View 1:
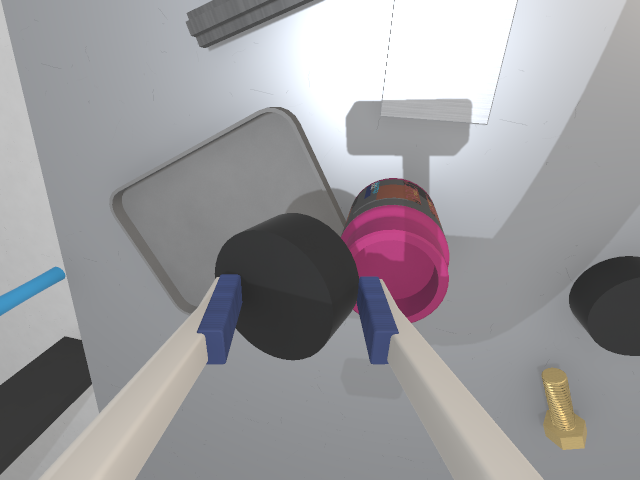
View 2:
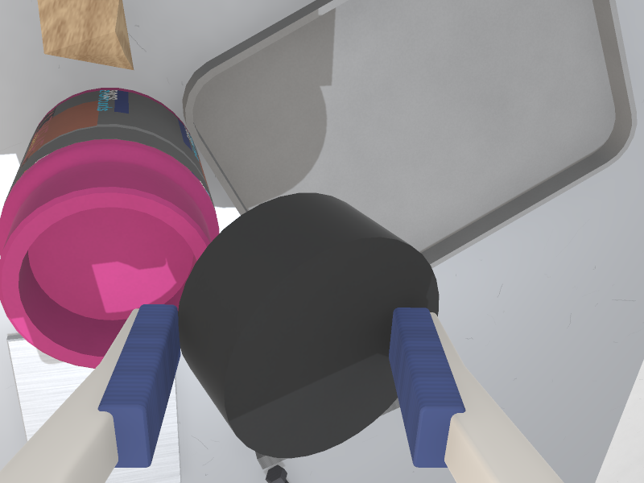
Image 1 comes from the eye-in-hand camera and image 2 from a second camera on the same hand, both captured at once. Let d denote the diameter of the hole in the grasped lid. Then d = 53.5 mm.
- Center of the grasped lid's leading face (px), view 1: (301, 272)
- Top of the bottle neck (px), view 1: (391, 281)
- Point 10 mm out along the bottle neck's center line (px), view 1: (391, 292)
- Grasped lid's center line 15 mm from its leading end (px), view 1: (283, 286)
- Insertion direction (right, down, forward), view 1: [0.19, -0.40, 0.90]
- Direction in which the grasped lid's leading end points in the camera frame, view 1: [0.47, -0.32, 0.82]
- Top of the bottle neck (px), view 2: (113, 286)
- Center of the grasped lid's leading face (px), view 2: (284, 297)
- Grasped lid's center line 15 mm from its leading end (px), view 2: (315, 328)
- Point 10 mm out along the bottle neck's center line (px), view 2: (112, 307)
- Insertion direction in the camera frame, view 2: [-0.27, -0.44, 0.86]
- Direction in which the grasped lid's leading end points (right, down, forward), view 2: [-0.54, -0.42, 0.73]
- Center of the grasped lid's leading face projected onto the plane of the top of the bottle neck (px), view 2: (277, 281)
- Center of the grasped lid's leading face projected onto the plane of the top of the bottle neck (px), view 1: (305, 264)

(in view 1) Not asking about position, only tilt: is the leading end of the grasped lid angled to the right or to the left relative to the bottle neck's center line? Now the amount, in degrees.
17 degrees right

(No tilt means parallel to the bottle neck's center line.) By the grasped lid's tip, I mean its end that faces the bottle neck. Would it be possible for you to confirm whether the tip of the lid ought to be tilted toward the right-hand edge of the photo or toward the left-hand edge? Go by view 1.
It ought to be tilted toward the left-hand edge.

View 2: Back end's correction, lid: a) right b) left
b

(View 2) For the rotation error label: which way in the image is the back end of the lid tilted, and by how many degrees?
Right, 17°
